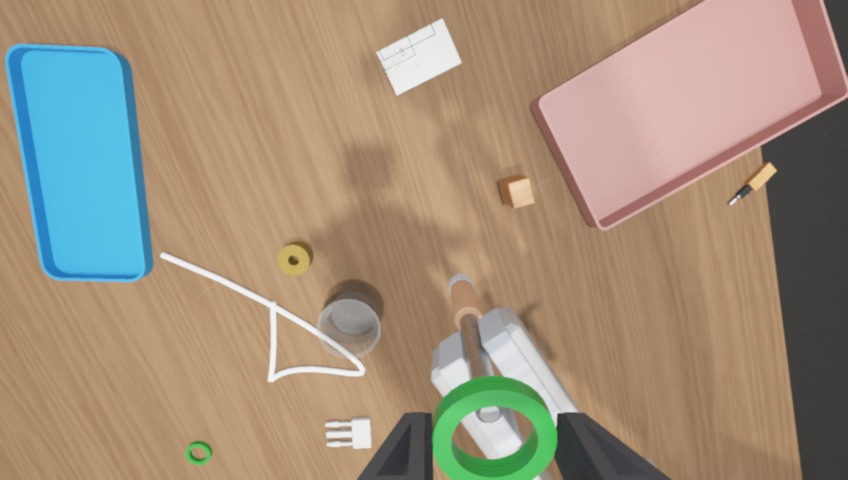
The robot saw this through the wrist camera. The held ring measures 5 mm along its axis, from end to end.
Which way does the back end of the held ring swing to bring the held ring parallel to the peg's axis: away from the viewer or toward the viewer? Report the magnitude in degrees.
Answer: Toward, 3 deg

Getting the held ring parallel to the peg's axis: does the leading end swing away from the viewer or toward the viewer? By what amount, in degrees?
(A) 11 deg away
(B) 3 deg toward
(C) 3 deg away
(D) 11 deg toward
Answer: C

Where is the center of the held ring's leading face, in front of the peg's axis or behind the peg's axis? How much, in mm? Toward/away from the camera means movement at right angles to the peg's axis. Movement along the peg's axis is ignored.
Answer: In front, 5.7 mm

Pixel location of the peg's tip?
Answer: (489, 413)

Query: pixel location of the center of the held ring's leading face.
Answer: (491, 426)

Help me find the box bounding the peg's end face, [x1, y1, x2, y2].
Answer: [479, 405, 499, 422]

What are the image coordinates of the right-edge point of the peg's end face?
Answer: (499, 411)

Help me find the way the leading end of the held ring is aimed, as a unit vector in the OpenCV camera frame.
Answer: [-0.01, -0.31, 0.95]

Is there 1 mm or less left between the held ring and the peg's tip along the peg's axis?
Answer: No

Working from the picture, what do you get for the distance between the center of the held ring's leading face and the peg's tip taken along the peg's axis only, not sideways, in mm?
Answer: 12.0 mm
